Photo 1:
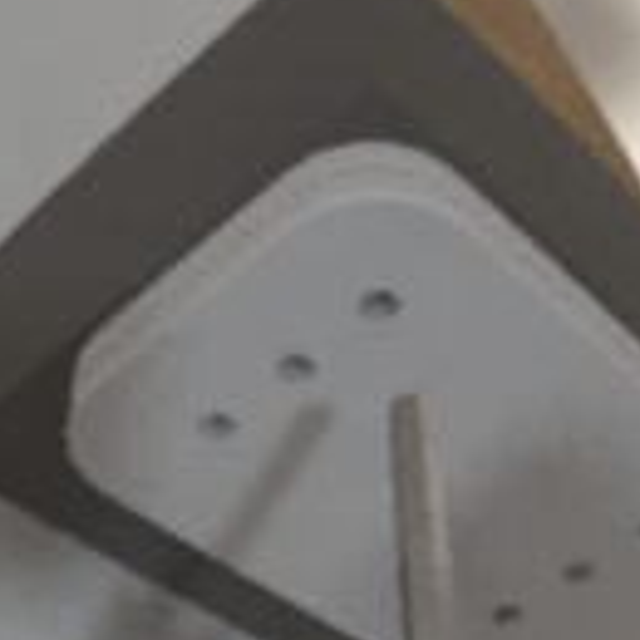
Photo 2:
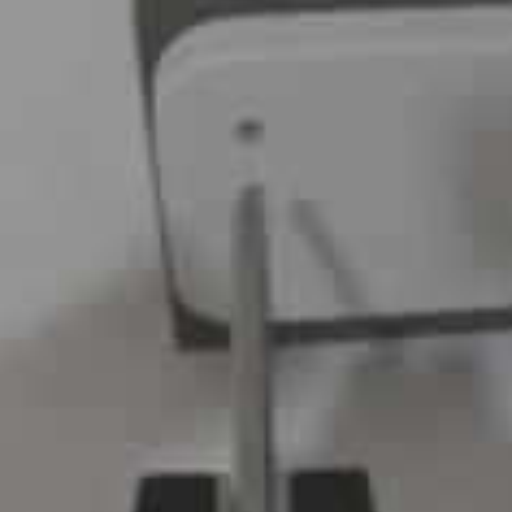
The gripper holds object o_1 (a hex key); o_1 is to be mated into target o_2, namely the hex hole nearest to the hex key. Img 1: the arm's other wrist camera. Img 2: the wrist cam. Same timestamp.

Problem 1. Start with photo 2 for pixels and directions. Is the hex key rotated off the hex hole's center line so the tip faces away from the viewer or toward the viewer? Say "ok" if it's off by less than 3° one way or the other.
ok

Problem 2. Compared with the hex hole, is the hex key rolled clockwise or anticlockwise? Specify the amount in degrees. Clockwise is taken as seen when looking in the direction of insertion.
Unclear from this view: somewhere between 13° clockwise and 20° anticlockwise. A closer look or another angle would help.

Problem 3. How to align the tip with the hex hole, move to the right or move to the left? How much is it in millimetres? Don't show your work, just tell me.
right, 1 mm

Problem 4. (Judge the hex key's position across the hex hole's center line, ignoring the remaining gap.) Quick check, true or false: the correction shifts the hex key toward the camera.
False
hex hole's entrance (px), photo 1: (378, 307)
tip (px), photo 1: (410, 406)
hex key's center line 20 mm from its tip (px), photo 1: (425, 581)
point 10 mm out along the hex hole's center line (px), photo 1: (386, 375)
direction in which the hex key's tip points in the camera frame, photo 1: [0.00, -0.69, 0.73]
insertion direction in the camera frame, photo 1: [-0.02, -0.70, 0.71]
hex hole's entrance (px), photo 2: (252, 133)
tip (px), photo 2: (248, 207)
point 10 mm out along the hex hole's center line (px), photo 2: (256, 184)
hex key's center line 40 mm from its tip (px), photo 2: (255, 490)
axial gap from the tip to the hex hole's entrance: 17 mm
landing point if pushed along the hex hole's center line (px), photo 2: (242, 115)
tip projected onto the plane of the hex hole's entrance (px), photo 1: (395, 282)
